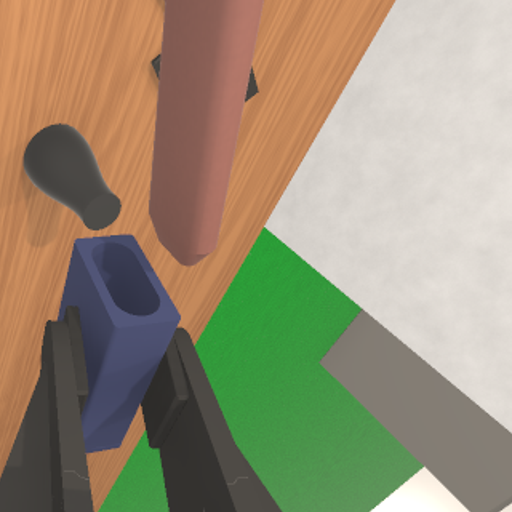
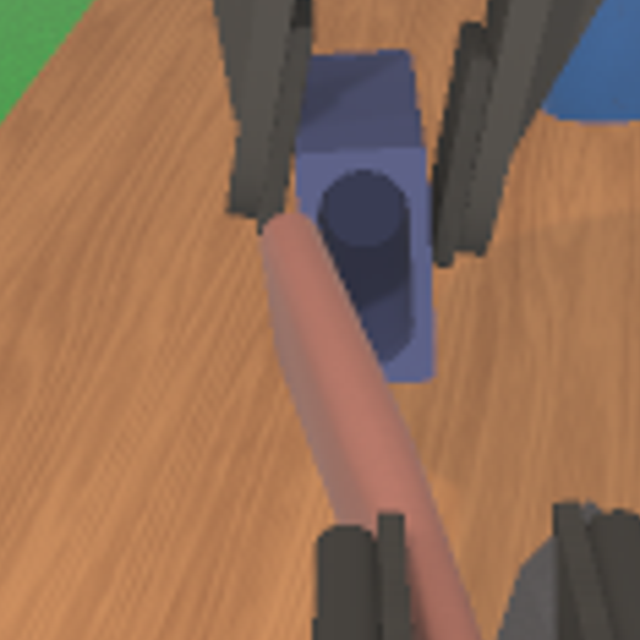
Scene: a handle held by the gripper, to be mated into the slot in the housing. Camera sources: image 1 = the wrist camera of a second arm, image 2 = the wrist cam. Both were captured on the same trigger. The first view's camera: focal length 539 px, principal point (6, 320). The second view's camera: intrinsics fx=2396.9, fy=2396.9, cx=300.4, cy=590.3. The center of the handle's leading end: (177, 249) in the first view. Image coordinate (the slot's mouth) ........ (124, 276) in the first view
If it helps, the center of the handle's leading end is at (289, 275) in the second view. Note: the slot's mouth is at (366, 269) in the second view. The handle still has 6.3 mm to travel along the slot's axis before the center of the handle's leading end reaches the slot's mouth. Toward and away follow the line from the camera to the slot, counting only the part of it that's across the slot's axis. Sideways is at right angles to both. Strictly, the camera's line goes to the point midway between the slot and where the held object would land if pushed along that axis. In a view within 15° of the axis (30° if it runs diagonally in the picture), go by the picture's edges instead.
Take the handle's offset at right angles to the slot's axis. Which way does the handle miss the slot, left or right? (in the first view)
right

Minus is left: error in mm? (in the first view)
6.0 mm

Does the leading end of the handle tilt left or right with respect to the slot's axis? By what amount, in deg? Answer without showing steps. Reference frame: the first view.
12 degrees right

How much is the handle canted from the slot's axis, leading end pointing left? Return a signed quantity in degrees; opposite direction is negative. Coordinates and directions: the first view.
-12
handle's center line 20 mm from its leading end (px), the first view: (195, 116)
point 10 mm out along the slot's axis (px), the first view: (141, 225)
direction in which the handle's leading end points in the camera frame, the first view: [0.11, 0.72, 0.69]
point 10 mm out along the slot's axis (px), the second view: (368, 307)
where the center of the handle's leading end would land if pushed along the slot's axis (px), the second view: (290, 252)
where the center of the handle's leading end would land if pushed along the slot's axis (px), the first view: (165, 280)
